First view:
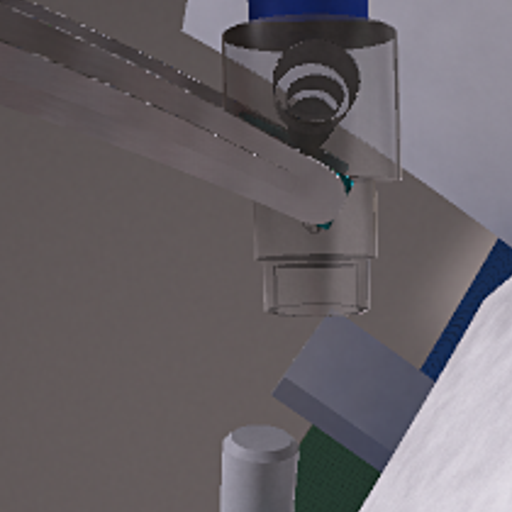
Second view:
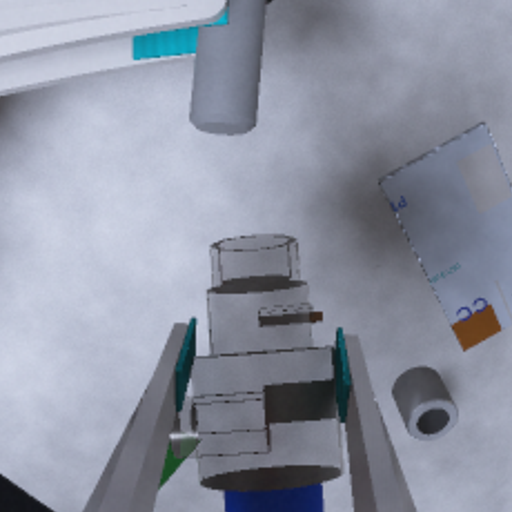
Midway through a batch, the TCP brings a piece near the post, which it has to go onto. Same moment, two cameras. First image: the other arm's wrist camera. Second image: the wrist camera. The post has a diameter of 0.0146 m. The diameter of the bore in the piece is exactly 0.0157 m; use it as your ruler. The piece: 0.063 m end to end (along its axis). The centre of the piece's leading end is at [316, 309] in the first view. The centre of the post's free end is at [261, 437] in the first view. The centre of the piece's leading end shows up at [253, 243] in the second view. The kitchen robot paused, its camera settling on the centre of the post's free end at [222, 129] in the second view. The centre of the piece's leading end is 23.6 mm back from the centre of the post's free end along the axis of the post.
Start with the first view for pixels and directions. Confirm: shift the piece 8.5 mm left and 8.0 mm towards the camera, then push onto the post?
Not yet. Tilt the piece's rear end 6° right and 9° towards the camera, pivoting on its leading end. Then make that move, and push it straight on.
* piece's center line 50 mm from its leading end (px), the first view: [309, 45]
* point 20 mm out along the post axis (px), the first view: [268, 337]
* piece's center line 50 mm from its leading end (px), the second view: [271, 468]
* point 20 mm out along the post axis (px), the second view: [214, 221]
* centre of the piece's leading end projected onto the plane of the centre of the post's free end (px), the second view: [261, 139]
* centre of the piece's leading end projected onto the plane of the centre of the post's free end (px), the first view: [306, 423]
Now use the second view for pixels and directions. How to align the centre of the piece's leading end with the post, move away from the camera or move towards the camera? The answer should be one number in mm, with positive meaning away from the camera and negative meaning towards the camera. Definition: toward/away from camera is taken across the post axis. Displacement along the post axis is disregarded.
-7.8
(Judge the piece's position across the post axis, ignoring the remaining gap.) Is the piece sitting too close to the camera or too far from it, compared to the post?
Too far
